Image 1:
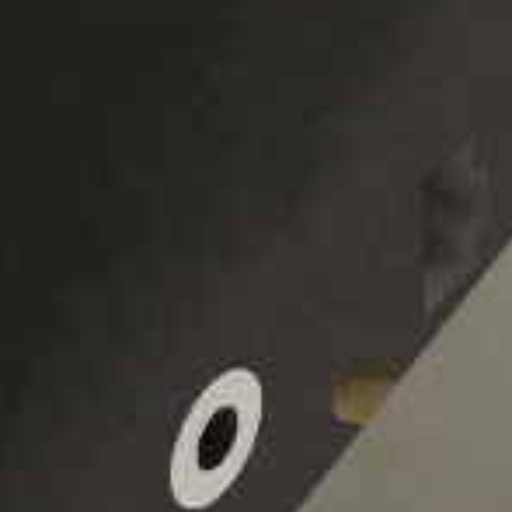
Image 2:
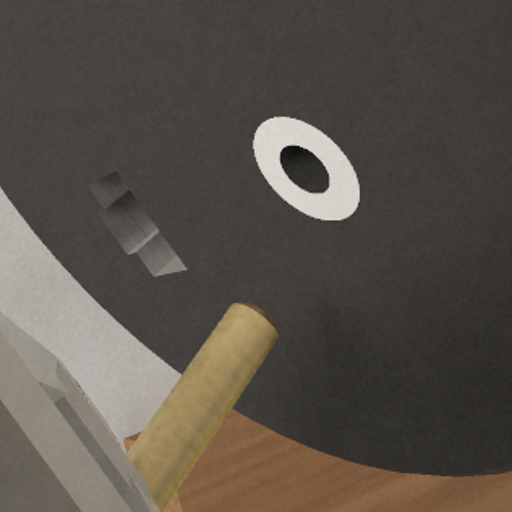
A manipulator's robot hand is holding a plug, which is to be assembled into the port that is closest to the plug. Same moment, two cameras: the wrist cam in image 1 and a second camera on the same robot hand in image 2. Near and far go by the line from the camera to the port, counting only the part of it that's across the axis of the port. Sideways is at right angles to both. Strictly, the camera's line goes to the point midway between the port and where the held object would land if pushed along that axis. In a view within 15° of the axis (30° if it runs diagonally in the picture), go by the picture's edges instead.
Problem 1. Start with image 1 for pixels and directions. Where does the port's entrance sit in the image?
[217, 438]
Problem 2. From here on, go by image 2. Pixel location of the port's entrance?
[304, 169]
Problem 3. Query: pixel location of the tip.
[258, 315]
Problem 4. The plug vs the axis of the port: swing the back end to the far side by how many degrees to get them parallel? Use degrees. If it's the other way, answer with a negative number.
-7
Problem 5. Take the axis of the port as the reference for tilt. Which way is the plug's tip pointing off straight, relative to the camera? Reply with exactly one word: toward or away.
toward
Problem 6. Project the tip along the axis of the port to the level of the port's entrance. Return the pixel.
[330, 240]
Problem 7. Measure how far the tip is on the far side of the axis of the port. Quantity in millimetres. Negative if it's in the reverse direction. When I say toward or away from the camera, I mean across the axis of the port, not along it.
+4.5
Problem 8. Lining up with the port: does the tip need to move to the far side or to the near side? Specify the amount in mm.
4.5 mm to the near side
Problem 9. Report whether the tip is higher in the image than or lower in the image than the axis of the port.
Lower
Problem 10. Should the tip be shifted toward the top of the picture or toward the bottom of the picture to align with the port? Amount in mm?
5.1 mm up
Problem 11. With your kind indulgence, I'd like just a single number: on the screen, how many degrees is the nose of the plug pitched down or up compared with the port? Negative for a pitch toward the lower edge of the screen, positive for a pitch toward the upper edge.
+9°
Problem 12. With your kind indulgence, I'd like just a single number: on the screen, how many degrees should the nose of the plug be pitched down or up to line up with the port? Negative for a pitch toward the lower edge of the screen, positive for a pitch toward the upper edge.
-9°
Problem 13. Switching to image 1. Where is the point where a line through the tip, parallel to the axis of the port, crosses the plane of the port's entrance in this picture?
[238, 339]
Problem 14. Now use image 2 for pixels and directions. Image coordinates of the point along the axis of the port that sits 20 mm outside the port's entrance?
[123, 341]
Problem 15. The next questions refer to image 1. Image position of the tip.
[342, 386]
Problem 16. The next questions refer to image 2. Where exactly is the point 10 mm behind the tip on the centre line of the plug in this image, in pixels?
[181, 428]
